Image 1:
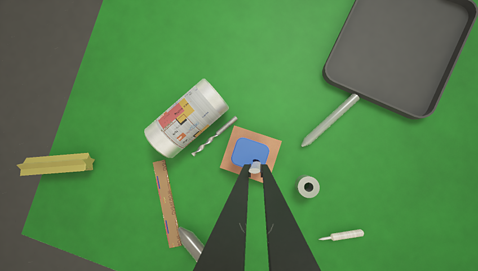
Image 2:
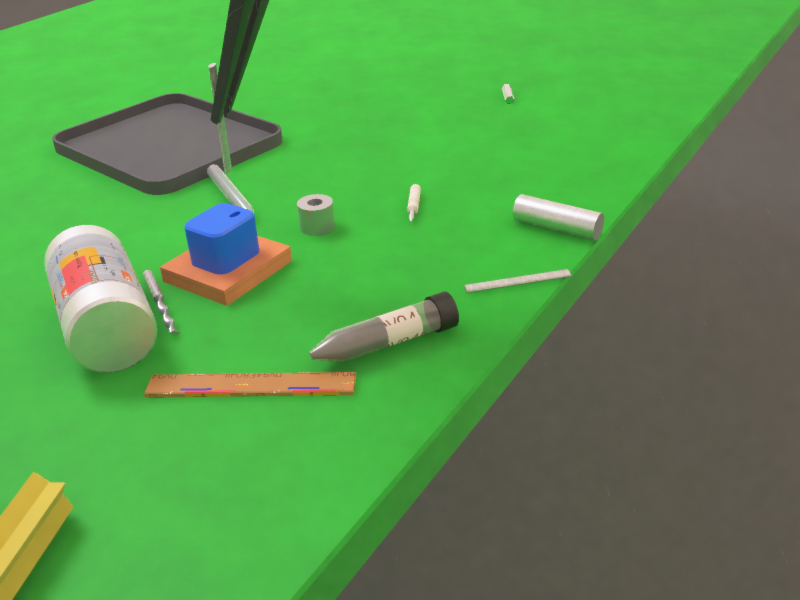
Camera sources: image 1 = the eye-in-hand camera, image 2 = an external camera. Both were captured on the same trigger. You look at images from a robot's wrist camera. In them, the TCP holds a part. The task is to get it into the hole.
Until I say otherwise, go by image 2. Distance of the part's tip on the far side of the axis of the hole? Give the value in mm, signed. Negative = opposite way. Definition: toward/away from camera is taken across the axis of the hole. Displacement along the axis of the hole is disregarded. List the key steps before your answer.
Leading end at (228, 171), hole at (234, 214)
Gap along the axis ≈ 31.3 mm
Pushed straight in, it lands at (235, 214)
Its miss has a component of 0.1 px away from the camera
Scale that way ≈ 0.67 px/mm
Offset = 0.1 / 0.67 = 0.1 mm
=> +0.1

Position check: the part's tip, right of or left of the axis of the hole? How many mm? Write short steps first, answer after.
Leading end at (228, 171), hole at (234, 214)
Gap along the axis ≈ 31.3 mm
Pushed straight in, it lands at (235, 214)
Its miss has a component of 0.4 px right
Scale that way ≈ 1.51 px/mm
Offset = 0.4 / 1.51 = 0.3 mm
=> 0.3 mm right

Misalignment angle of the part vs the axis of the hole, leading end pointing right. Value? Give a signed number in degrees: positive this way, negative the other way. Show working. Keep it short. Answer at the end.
Leading end at (228, 171)
50 mm back along its center line: (217, 98)
If it were straight, that would be at (216, 97)
The difference has a component of 0.7 px right
At about 1.64 px/mm, that's 0.7 / 1.64 = 0.4 mm
Its back end leans asin(0.4 / 50) = 0° that way
=> 0

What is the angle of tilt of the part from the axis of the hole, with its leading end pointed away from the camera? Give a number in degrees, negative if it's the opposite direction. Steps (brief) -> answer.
Leading end at (228, 171)
50 mm back along its center line: (217, 98)
If it were straight, that would be at (216, 97)
The difference has a component of 1.1 px toward the camera
At about 0.55 px/mm, that's 1.1 / 0.55 = 2.0 mm
Its back end leans asin(2.0 / 50) = 2° that way, so its leading end points away from the camera
=> +2

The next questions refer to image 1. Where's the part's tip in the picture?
(256, 163)

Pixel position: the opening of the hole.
(256, 161)

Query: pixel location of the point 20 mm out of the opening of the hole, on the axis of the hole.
(256, 162)

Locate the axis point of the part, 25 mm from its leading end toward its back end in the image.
(256, 165)

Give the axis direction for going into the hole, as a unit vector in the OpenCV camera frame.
[0.08, 0.08, 0.99]

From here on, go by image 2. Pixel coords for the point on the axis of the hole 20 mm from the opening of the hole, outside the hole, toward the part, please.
(230, 187)

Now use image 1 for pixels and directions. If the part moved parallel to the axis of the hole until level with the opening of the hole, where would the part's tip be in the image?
(256, 161)

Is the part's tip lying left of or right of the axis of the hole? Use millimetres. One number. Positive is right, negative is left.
+0.2
